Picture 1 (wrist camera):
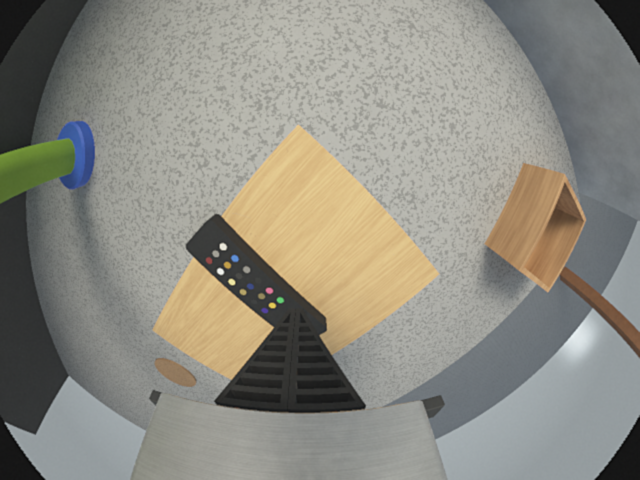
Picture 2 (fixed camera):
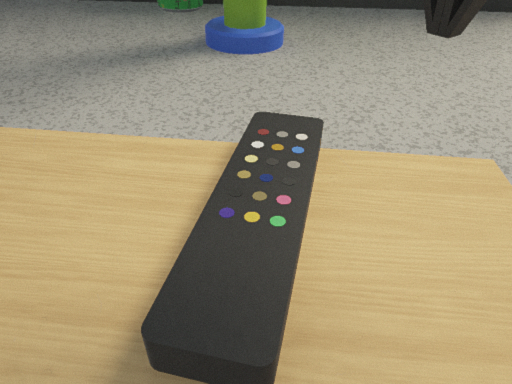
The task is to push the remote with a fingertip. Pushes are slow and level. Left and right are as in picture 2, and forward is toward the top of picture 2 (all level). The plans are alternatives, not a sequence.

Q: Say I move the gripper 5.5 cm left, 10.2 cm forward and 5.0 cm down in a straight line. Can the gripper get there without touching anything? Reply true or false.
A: true

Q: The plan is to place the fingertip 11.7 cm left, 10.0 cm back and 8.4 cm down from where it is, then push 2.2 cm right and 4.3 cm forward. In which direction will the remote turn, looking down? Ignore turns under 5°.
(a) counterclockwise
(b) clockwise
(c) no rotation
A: c

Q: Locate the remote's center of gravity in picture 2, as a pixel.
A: (260, 206)

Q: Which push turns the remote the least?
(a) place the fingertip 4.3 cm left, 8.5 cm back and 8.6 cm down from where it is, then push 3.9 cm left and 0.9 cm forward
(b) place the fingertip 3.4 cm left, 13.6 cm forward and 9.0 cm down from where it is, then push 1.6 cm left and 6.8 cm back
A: (b)

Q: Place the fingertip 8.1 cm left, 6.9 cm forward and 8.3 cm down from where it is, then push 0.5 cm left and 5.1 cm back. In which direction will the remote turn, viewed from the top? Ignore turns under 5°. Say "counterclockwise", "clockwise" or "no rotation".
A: no rotation

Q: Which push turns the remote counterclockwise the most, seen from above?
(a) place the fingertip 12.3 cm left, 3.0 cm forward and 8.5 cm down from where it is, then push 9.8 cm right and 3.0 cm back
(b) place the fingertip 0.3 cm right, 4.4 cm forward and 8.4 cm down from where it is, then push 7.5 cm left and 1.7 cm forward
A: (b)

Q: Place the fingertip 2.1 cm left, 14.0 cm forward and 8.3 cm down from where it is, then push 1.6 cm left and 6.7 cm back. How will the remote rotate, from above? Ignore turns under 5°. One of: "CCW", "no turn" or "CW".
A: no turn

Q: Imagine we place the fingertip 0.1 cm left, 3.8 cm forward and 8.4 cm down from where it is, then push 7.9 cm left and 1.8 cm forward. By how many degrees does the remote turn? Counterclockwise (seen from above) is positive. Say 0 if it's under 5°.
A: 32

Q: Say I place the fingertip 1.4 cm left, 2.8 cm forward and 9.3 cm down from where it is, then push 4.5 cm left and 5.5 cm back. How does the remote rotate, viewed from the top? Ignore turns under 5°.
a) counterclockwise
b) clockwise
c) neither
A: b

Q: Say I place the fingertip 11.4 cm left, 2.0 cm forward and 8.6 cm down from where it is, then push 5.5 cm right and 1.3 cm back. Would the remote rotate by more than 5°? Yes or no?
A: No
